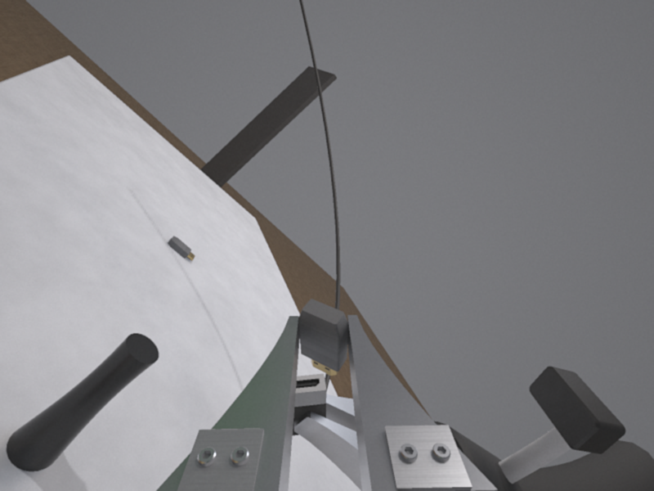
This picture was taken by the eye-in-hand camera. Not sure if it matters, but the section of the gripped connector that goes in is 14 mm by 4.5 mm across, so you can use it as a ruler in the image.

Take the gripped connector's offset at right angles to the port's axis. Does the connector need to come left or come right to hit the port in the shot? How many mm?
Left, 9 mm
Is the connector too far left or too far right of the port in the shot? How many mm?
Right, 9 mm
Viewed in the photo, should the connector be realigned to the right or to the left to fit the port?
Left
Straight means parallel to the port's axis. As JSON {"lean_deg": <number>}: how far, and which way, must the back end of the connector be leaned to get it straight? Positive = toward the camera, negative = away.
{"lean_deg": -7}
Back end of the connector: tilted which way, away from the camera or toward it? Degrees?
Toward the camera, 7°
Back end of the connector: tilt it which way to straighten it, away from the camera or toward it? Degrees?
Away from the camera, 7°
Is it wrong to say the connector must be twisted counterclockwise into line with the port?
No
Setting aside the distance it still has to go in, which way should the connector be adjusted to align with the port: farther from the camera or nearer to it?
Farther
